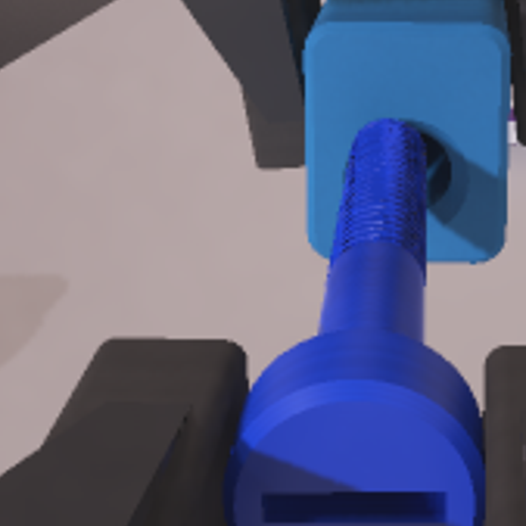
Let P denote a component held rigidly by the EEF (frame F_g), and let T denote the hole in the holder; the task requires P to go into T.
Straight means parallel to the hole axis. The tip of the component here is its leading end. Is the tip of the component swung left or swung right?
It's swung left.

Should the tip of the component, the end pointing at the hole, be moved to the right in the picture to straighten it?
Yes

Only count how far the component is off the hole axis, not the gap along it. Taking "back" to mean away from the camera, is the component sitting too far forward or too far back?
too far forward

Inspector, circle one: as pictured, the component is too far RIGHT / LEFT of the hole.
Left

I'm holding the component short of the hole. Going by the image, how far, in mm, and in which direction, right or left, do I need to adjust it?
2.3 mm, right
